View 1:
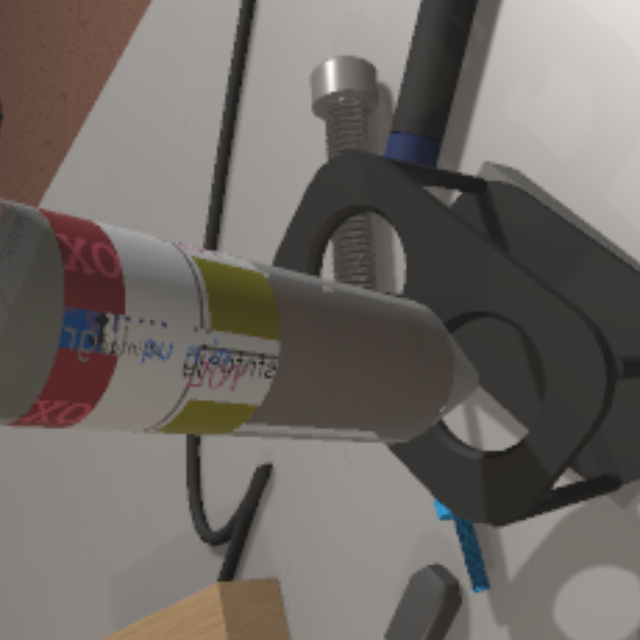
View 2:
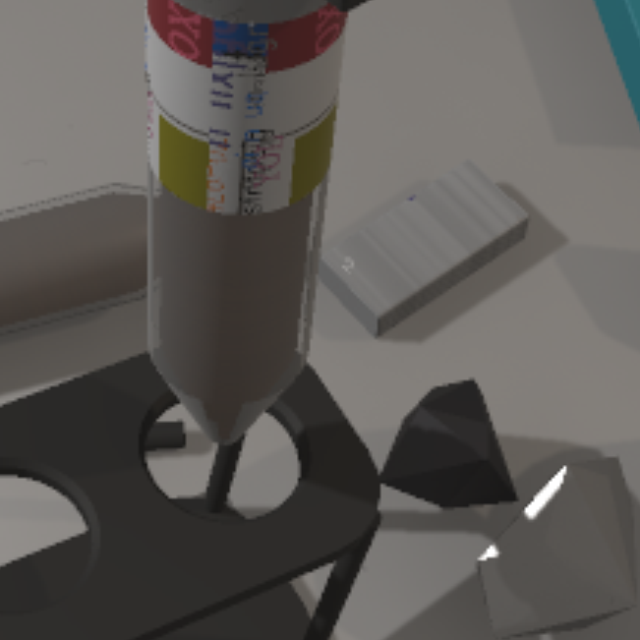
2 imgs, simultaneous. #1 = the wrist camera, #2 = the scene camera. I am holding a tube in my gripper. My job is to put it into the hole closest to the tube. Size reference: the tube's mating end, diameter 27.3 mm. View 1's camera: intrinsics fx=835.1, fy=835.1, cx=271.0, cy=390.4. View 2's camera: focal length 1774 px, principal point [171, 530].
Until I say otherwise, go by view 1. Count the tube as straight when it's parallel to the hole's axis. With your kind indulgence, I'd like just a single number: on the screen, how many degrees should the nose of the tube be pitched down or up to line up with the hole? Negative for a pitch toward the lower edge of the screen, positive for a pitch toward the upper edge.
+7°
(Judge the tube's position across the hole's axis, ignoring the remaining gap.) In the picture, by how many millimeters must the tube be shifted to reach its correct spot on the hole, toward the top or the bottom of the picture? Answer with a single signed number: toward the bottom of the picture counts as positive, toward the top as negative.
+1.1 mm
